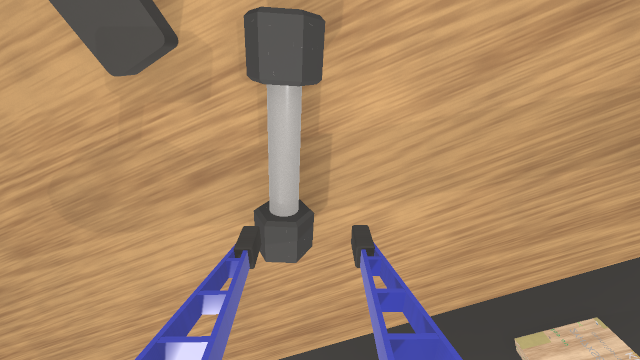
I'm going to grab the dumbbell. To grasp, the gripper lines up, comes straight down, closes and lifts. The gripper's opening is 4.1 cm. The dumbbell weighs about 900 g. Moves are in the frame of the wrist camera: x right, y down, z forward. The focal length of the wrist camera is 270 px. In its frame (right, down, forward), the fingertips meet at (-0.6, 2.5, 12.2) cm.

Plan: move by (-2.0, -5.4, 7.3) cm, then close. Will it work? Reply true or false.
false

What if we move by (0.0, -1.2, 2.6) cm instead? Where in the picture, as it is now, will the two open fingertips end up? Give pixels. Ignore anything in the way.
(271, 204) and (345, 204)

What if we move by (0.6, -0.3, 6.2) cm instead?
(289, 212) and (349, 211)

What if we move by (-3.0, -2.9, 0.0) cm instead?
(194, 171) and (285, 170)

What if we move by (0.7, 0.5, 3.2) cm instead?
(286, 233) and (357, 232)

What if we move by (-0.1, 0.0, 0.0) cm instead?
(258, 235) and (349, 234)

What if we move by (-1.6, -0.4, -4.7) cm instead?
(164, 257) and (312, 255)

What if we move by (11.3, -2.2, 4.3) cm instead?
(461, 185) and (527, 184)

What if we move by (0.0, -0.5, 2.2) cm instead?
(269, 217) and (346, 217)
